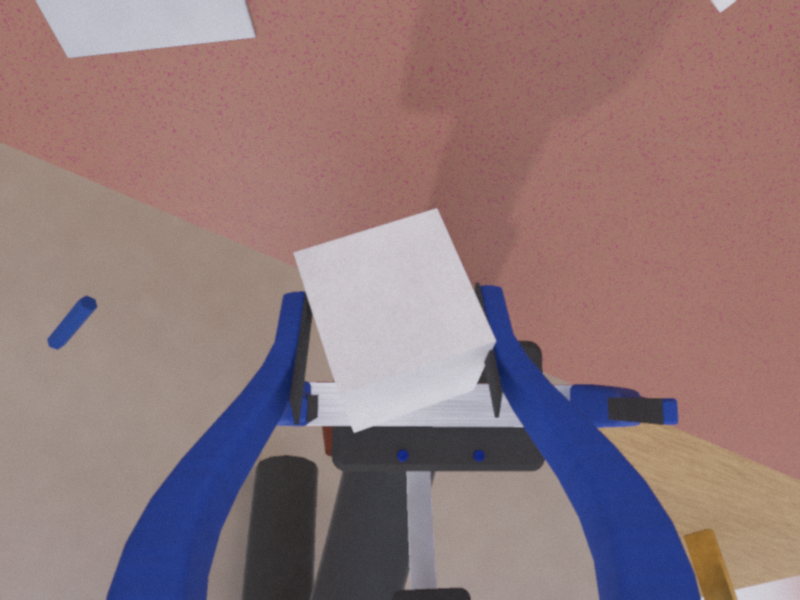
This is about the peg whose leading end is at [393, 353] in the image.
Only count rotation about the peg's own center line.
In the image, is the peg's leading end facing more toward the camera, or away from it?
Away
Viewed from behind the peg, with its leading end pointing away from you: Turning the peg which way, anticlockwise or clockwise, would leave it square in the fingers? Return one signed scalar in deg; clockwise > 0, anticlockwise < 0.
18
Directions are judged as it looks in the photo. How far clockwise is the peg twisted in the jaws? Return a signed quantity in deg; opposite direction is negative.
-18
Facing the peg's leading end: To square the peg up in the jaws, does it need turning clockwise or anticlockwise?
Anticlockwise
